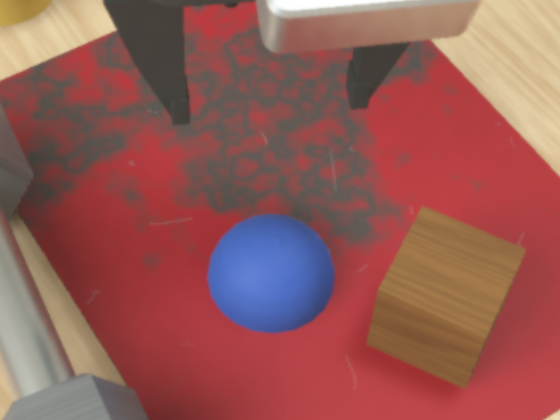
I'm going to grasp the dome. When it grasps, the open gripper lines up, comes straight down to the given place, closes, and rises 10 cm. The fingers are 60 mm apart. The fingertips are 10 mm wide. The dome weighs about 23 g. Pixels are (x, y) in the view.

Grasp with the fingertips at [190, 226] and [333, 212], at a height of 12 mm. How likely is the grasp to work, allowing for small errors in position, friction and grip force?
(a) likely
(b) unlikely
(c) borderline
b
